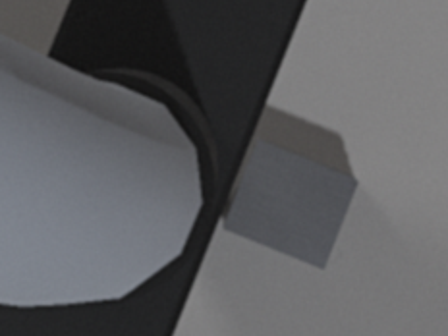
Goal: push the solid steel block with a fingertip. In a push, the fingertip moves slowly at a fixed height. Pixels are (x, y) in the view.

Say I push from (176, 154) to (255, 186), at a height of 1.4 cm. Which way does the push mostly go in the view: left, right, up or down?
right

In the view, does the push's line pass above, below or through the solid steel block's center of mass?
Through it

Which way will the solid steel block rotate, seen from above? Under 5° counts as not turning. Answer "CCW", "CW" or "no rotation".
no rotation
